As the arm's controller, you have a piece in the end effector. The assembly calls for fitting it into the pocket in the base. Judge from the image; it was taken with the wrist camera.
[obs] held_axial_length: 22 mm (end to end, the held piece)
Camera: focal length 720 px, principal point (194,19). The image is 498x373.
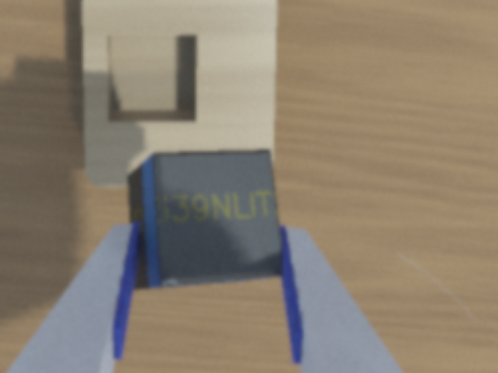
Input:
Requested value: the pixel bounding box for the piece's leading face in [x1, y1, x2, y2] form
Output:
[130, 177, 233, 285]
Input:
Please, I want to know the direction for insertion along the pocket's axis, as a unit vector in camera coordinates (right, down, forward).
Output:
[-0.04, -0.14, 0.99]
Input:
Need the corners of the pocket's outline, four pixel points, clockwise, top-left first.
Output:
(107,35), (197,35), (196,121), (108,122)
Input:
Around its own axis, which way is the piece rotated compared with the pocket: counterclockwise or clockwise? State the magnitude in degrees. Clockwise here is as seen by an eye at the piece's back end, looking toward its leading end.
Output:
0°
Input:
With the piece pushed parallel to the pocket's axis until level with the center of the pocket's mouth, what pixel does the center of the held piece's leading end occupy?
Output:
(176,149)
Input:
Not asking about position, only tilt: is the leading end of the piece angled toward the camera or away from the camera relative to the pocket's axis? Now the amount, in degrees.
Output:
Away, 30°
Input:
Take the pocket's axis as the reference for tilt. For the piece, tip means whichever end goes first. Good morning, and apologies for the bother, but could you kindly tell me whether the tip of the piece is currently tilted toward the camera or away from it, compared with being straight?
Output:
Away
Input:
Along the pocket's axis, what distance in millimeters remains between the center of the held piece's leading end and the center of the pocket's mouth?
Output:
Can't tell exactly from nearly end-on: roughly 38 to 56 mm. A side view would settle it.
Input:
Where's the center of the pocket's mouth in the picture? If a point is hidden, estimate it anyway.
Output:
(152,79)
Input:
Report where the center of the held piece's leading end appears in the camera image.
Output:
(181,228)
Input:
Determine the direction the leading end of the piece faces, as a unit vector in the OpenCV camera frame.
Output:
[-0.28, 0.37, 0.89]
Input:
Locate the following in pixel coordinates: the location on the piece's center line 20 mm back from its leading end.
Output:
(216,214)
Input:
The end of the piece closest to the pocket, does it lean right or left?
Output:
It leans left.
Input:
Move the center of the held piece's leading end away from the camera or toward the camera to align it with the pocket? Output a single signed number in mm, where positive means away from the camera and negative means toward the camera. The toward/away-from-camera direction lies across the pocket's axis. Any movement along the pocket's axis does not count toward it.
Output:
-17
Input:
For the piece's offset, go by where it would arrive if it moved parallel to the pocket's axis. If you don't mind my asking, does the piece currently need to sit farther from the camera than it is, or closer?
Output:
closer
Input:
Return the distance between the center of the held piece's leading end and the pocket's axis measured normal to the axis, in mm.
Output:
18 mm
